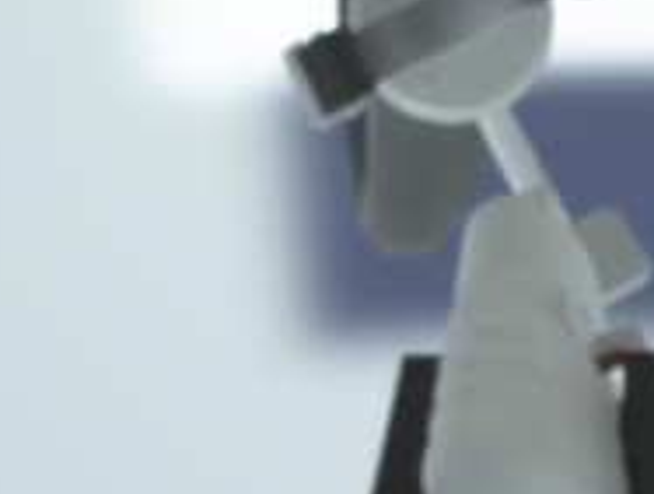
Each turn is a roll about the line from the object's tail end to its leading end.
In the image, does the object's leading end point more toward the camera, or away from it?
Away

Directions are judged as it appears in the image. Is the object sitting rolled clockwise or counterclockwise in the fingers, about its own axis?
Counterclockwise

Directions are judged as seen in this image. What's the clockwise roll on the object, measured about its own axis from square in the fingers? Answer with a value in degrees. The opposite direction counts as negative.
-23

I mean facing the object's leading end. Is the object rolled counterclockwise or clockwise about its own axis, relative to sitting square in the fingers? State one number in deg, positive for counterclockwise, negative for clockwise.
-23

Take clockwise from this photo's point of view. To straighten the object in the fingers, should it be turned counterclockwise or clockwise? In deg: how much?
Clockwise, 23°
